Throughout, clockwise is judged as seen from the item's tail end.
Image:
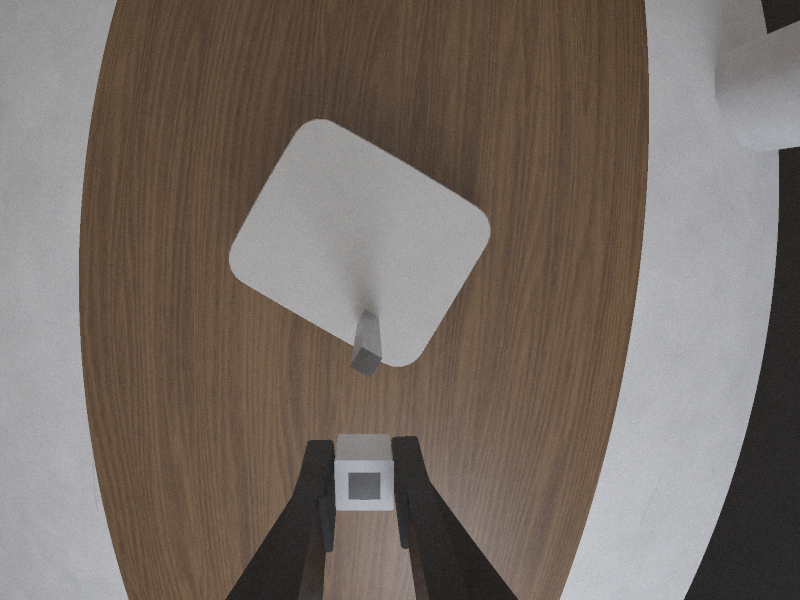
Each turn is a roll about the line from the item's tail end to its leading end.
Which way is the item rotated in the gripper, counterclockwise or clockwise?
Clockwise

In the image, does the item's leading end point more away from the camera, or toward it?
Away
